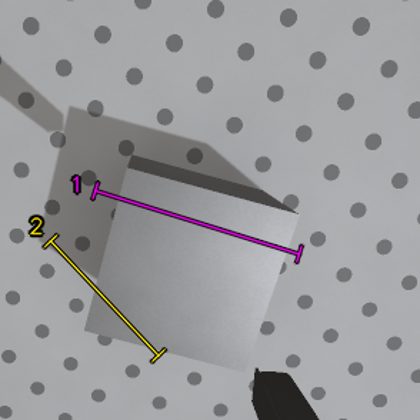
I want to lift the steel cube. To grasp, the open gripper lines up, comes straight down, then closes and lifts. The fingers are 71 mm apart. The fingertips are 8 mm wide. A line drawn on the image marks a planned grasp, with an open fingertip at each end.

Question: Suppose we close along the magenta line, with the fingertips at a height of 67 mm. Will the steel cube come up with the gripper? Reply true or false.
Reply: false
